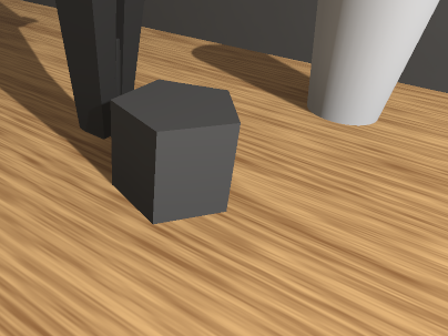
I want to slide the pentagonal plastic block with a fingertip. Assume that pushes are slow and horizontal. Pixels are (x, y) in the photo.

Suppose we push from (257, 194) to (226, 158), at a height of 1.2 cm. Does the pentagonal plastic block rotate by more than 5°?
Yes.
